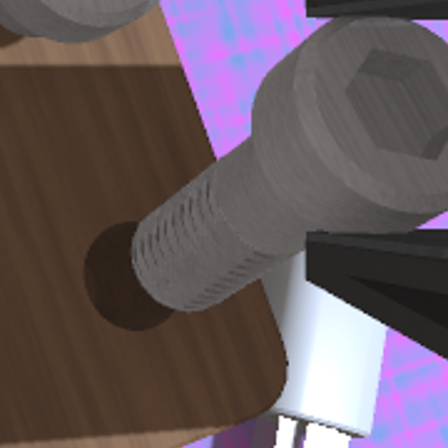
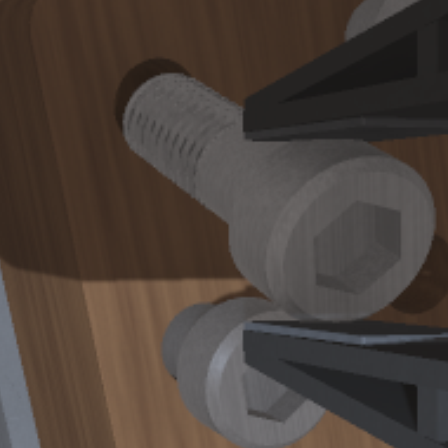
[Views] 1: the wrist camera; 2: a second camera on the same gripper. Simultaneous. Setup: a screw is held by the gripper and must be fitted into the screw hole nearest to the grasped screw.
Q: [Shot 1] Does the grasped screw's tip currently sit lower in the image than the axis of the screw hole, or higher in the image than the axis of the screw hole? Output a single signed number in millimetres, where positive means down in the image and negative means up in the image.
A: -0.7
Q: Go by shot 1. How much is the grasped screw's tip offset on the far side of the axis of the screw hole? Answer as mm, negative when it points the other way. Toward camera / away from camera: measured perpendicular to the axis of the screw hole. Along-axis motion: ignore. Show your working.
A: Shot 1: leading end at (179, 261), screw hole at (134, 275)
Shot 2: leading end at (163, 115), screw hole at (156, 104)
Let g be the gap along the axis, d the offset away from shot 1's camera, and s the offset downward in shot 1
s ≈ -0.7 mm
In shot 1 it looks 5.0 mm out along the axis: 0.44 g + 0.9 d = 5.0
In shot 2 it looks 1.2 mm out along the axis: 0.47 g - 0.85 d - 0.24 s = 1.2
Solving: g = 6.5 mm, d = 2.4 mm
So: +2.4
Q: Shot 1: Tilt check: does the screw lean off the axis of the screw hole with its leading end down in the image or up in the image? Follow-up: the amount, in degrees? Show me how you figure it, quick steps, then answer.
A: Leading end at (179, 261)
30 mm back along its center line: (324, 159)
If it were straight, that would be at (337, 231)
The difference has a component of 73.0 px up in the image
At about 11.14 px/mm, that's 73.0 / 11.14 = 6.6 mm
Its tail end leans asin(6.6 / 30) = 13° that way, so its leading end points down in the image
So: down, 13°
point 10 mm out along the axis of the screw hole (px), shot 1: (176, 268)
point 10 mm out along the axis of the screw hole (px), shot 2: (193, 110)
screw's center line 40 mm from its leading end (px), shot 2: (342, 237)
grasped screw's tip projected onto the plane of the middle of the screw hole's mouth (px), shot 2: (140, 111)
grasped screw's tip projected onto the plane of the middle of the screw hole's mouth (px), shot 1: (151, 266)
